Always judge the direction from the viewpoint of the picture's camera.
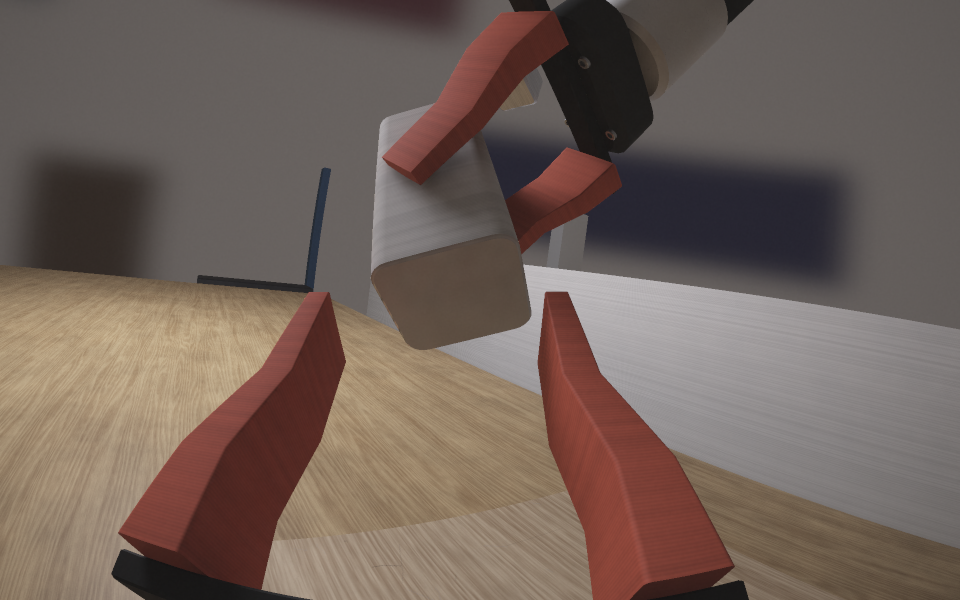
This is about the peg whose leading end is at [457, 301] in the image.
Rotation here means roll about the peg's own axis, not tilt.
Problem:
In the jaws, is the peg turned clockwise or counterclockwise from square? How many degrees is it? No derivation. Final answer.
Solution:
Clockwise, 16°
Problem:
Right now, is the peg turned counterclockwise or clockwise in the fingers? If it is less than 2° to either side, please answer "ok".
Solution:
Clockwise
